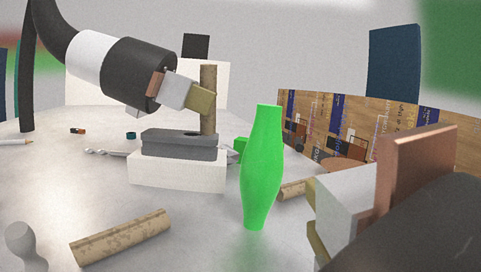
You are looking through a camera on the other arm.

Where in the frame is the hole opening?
[191, 134]
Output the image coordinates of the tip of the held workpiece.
[206, 133]
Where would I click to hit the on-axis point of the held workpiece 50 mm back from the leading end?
[206, 86]
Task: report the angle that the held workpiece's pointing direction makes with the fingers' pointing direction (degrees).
69°
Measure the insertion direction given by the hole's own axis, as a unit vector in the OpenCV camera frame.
[-0.09, 0.97, 0.22]
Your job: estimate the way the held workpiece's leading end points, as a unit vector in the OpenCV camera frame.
[-0.06, 0.91, 0.41]
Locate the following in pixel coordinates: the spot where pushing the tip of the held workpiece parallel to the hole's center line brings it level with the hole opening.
[206, 134]
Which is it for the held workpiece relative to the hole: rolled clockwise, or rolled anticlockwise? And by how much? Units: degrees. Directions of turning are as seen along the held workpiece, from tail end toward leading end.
Hard to tell from this view: somewhere between 16° clockwise and 14° anticlockwise. I'd look again from closer, or from another side.
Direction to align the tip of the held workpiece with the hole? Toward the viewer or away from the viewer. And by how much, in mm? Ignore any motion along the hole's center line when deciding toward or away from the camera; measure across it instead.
Can't tell exactly from this view: somewhere between 14.0 mm toward and 5.0 mm away. A closer look or another angle would help.
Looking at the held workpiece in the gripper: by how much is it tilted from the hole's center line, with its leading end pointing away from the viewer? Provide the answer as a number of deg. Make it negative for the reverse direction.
11
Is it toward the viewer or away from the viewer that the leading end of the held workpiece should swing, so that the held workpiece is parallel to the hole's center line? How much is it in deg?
toward, 11°
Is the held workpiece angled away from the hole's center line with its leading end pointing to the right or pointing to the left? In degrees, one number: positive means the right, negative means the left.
4
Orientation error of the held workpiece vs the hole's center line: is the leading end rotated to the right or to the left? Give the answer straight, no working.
right
